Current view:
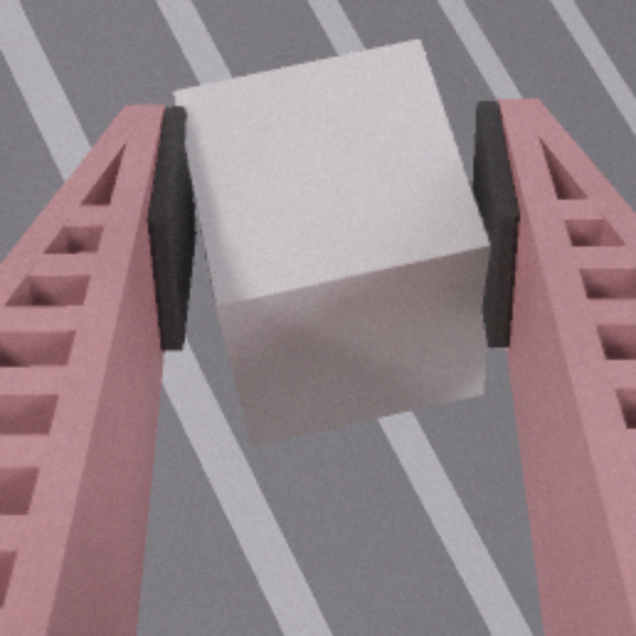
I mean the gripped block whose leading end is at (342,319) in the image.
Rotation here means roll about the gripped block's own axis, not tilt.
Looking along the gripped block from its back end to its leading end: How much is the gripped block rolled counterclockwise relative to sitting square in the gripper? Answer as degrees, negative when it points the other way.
12
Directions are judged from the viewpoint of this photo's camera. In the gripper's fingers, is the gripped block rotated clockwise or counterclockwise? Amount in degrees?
12° counterclockwise
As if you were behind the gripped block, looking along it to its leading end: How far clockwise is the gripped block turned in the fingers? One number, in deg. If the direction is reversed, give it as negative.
-12
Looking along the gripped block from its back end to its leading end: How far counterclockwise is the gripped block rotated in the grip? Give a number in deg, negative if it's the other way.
12
